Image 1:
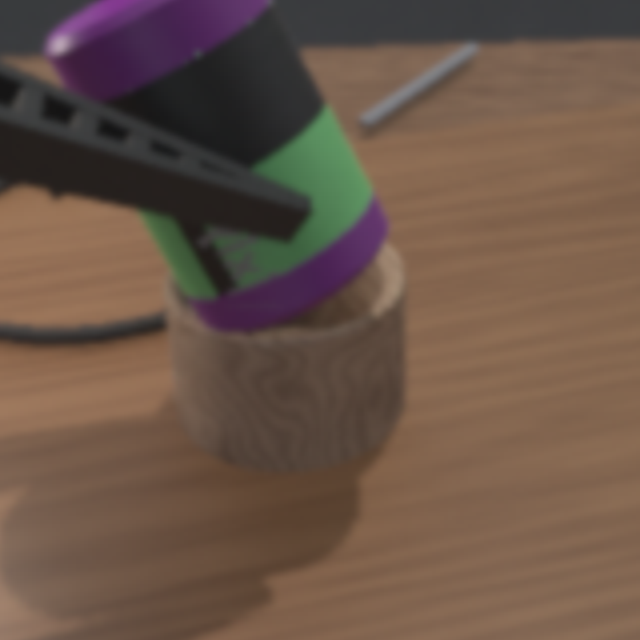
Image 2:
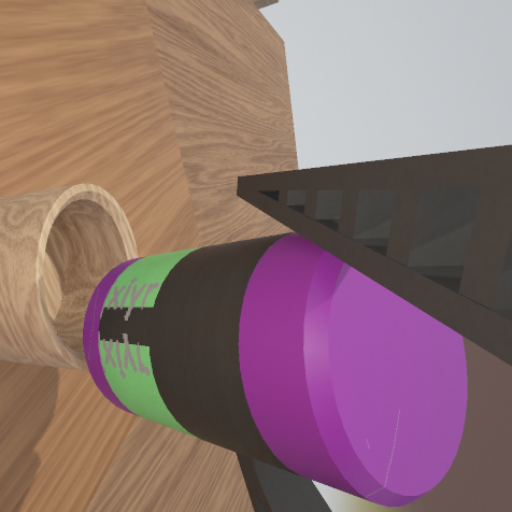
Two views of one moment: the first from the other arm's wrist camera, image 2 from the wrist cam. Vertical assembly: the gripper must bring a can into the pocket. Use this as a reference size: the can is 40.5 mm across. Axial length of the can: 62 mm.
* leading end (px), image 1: [299, 277]
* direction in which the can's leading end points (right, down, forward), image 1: [0.46, 0.85, 0.26]
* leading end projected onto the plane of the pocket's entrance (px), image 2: [114, 331]
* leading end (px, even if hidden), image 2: [145, 333]
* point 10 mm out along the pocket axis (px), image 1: [282, 232]
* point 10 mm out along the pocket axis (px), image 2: [130, 273]
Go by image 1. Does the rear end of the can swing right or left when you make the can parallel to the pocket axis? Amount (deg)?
25 degrees right
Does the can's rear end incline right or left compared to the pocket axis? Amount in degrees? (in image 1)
25 degrees left
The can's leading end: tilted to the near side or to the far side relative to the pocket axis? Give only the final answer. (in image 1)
near side
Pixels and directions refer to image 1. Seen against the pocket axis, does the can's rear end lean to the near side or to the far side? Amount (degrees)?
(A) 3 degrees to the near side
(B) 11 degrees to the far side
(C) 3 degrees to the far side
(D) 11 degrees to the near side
B
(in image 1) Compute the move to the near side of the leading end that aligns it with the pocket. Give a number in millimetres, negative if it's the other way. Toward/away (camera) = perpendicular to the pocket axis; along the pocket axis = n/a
-17.4
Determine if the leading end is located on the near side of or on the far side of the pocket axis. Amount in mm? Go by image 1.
17.4 mm to the near side
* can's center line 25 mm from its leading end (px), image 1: [237, 166]
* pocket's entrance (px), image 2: [97, 274]
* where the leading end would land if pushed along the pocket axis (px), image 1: [301, 320]
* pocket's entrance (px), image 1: [284, 274]
